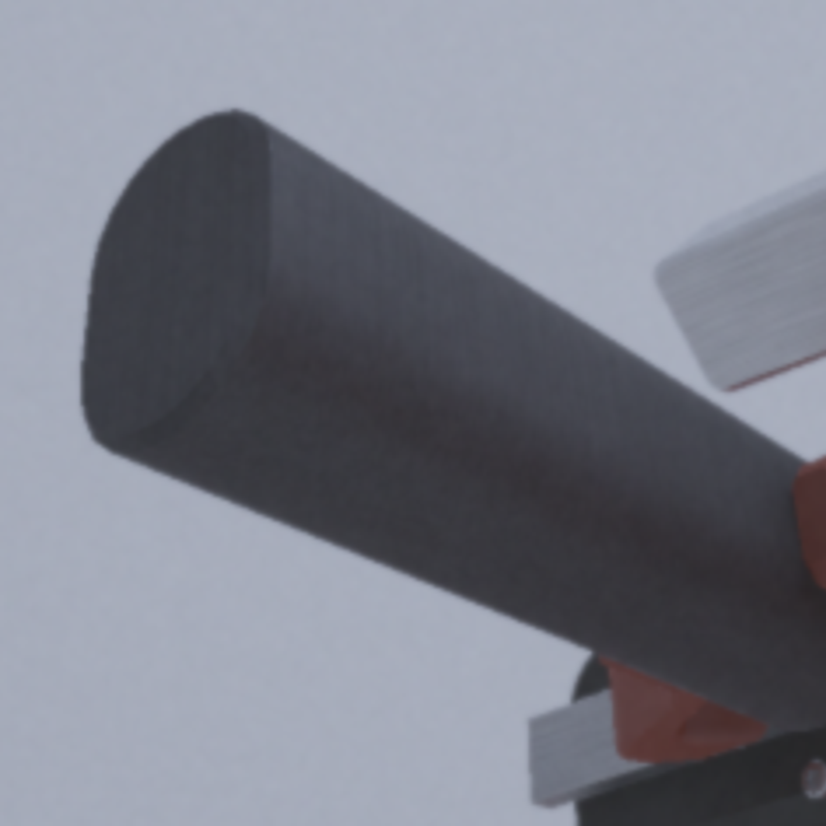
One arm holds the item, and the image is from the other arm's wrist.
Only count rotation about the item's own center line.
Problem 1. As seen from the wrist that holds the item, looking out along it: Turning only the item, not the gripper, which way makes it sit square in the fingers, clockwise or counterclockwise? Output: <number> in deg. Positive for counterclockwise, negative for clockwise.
6

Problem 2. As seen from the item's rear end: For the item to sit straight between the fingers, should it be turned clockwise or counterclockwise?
counterclockwise

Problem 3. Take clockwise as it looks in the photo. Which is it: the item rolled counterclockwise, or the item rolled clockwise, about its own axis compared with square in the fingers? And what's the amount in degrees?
6° counterclockwise

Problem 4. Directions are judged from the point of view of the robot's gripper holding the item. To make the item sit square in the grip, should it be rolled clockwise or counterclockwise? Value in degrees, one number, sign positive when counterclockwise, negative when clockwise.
6
